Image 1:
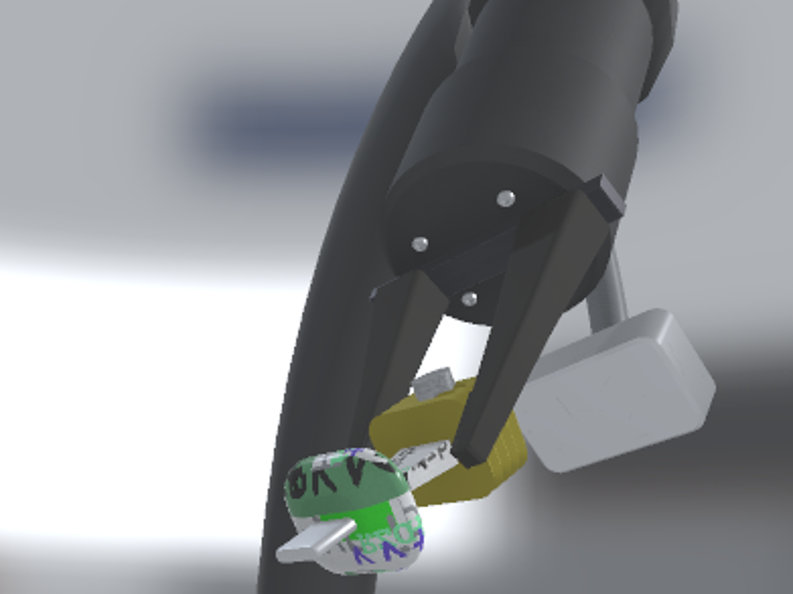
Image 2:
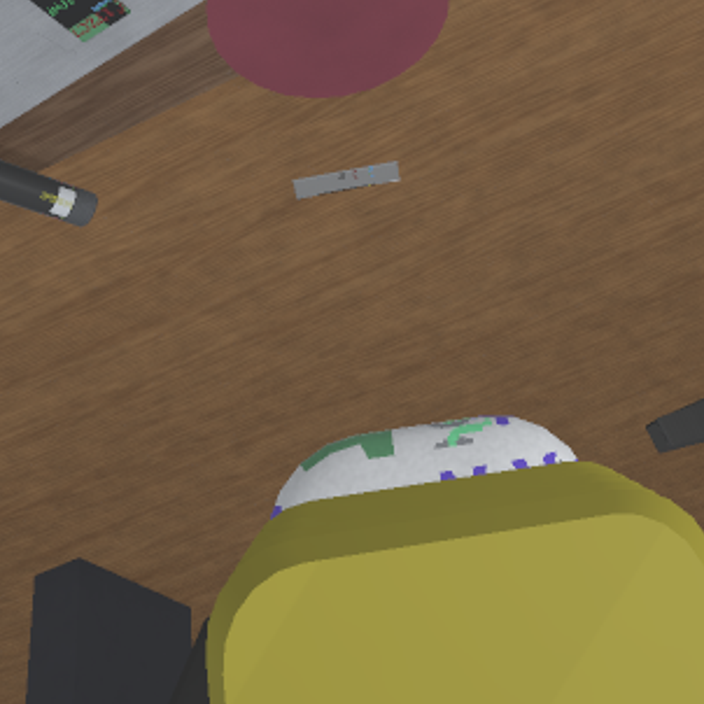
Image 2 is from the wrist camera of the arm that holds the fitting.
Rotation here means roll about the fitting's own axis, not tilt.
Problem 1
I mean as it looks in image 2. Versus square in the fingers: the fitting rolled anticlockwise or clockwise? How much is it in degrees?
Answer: anticlockwise, 4.7 degrees
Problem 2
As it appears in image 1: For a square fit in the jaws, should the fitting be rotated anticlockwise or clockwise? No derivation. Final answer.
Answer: anticlockwise
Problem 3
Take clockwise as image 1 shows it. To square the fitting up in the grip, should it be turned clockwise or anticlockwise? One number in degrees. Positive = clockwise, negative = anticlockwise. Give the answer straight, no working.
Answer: -4.7
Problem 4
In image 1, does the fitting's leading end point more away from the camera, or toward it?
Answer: toward
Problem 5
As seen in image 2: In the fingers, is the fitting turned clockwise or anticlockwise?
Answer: anticlockwise
